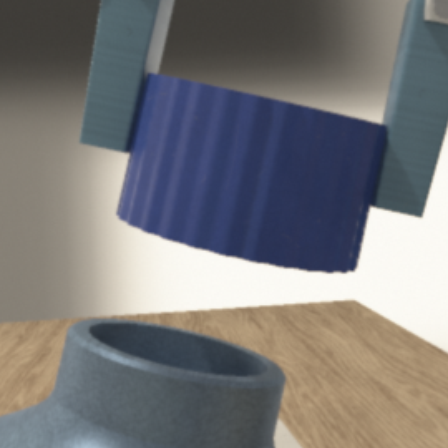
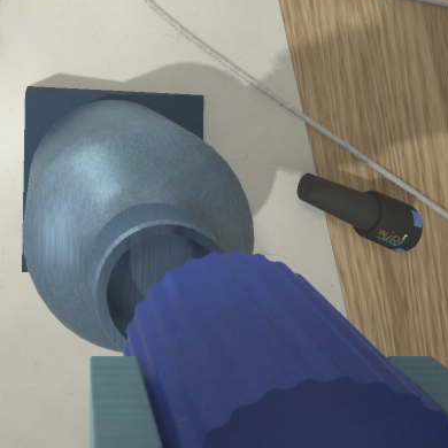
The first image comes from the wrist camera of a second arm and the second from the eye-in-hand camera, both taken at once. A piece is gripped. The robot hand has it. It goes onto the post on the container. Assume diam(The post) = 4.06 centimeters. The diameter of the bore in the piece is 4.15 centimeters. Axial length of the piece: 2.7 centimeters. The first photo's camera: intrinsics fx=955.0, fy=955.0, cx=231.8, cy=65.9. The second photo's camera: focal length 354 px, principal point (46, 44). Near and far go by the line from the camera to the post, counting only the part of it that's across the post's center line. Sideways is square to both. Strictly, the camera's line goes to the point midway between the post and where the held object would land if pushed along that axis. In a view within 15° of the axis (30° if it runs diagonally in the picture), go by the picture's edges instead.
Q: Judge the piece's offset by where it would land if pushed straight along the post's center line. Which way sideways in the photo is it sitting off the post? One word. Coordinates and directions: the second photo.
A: right
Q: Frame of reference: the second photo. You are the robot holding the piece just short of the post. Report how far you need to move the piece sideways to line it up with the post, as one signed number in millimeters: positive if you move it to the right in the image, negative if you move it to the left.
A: -6.5 mm
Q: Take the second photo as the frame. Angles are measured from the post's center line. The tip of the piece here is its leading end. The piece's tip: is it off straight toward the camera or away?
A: Toward, by 3°.
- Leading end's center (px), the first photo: (236, 239)
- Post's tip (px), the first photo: (178, 347)
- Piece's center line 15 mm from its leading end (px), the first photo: (253, 160)
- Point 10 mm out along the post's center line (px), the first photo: (190, 293)
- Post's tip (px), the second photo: (167, 295)
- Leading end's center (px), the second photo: (229, 353)
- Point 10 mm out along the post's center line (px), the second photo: (181, 323)
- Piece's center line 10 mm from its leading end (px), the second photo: (257, 403)
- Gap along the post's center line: 21.2 mm
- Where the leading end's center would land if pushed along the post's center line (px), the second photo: (189, 286)
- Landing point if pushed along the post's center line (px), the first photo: (211, 353)
